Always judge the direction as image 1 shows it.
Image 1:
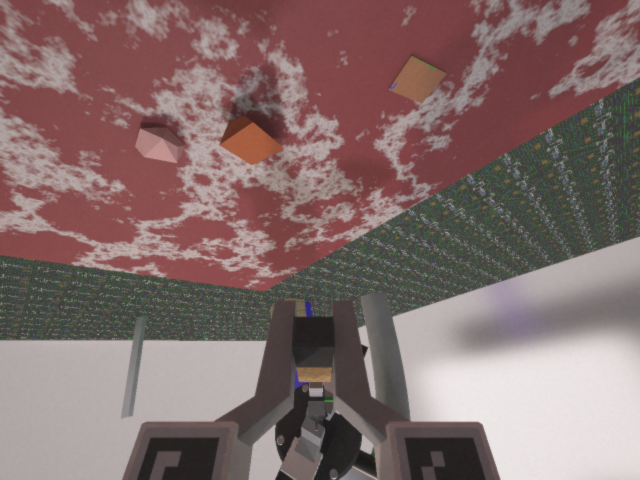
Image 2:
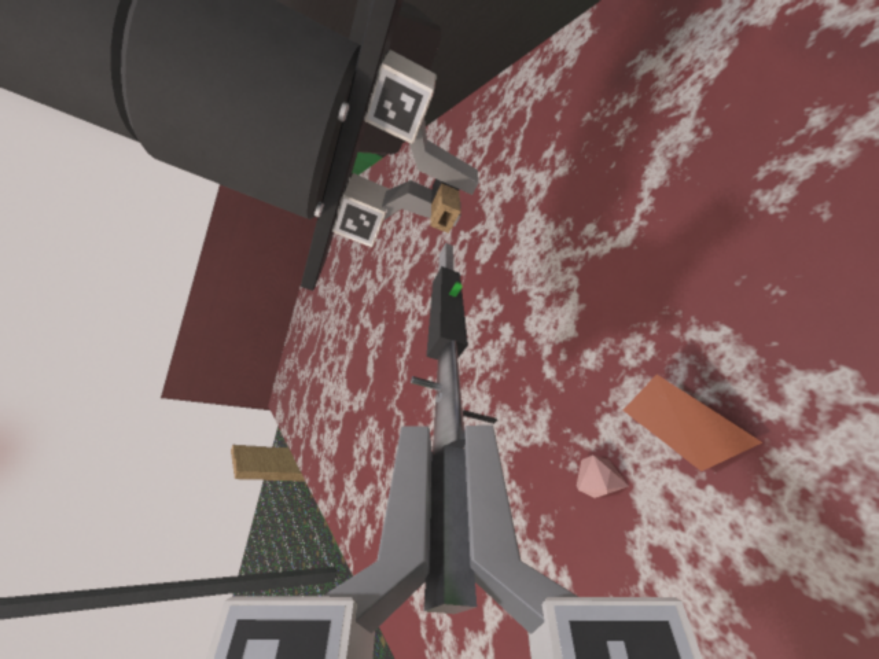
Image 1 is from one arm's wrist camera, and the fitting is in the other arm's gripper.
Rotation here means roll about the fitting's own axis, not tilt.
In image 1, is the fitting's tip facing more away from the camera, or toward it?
Toward

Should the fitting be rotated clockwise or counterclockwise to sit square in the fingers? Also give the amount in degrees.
27 degrees clockwise
